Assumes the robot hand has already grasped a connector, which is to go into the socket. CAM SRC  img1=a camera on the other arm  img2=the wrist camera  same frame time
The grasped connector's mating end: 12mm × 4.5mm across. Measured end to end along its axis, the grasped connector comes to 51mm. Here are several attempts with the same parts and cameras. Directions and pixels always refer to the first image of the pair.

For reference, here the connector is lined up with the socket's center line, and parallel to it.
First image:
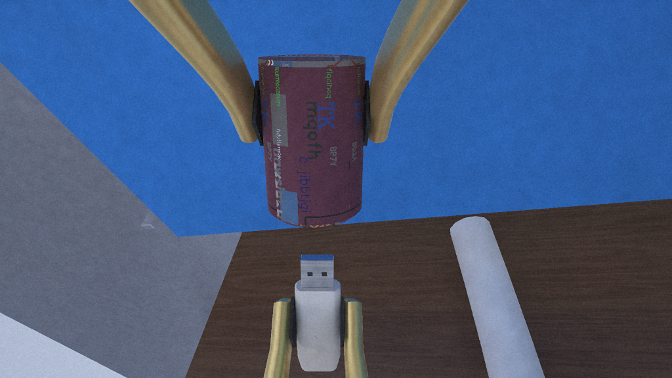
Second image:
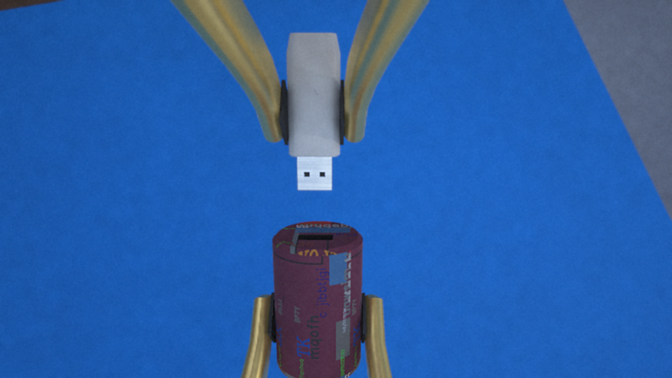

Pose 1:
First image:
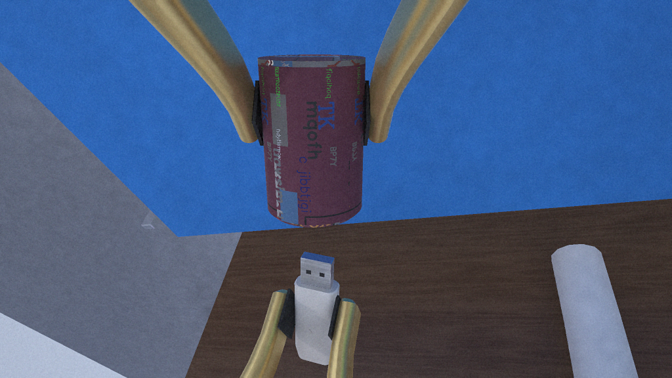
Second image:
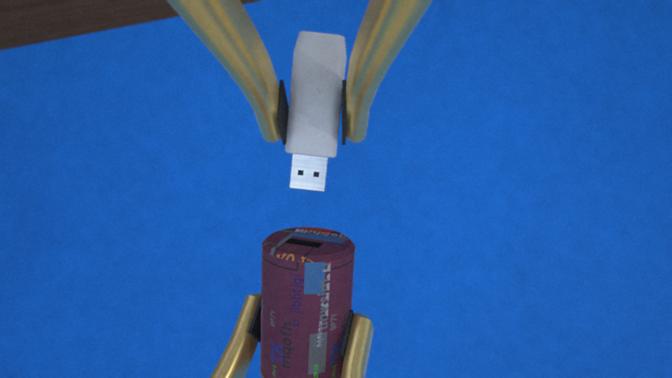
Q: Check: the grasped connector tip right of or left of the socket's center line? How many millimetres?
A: right, 0.1 mm
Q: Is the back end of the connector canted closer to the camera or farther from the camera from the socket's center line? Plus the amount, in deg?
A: farther, 4.8 degrees
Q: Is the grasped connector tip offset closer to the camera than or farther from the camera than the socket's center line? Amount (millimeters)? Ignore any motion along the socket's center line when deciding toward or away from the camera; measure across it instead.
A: farther, 1.6 mm
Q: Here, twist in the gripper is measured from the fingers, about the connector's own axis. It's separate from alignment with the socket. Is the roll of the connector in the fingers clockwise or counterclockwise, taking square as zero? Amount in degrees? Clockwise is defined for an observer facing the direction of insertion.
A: counterclockwise, 0.3 degrees
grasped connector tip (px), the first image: x=317, y=257
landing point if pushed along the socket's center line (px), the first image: x=316, y=210
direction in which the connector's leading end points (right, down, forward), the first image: [0.03, -0.90, -0.44]

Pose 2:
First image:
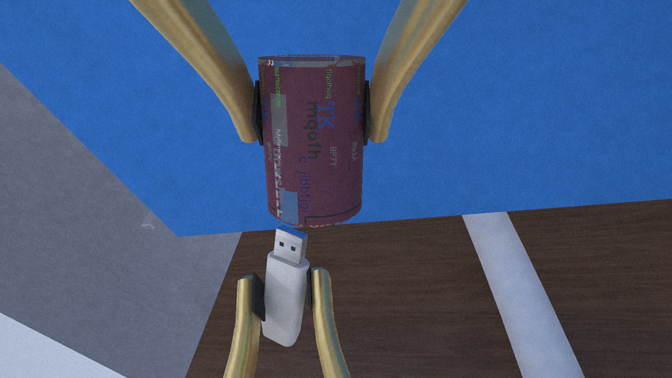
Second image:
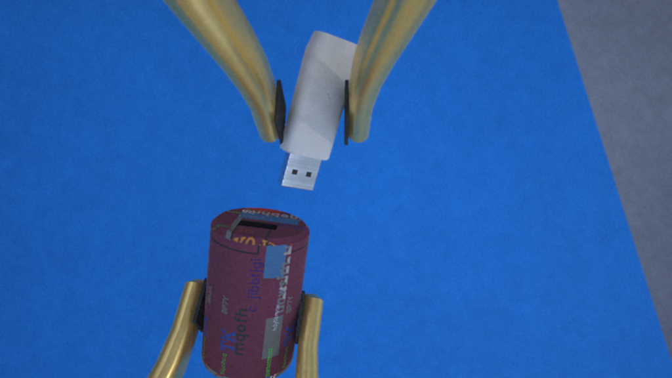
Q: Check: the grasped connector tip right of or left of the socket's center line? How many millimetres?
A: left, 9.1 mm
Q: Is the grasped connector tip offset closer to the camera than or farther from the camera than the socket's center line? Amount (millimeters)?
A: farther, 10.7 mm
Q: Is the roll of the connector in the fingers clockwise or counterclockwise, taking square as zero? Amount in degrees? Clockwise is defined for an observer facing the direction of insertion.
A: counterclockwise, 26.4 degrees
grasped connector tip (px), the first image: x=292, y=231
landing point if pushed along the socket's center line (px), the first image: x=290, y=201
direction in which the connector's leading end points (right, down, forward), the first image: [0.15, -0.92, -0.36]
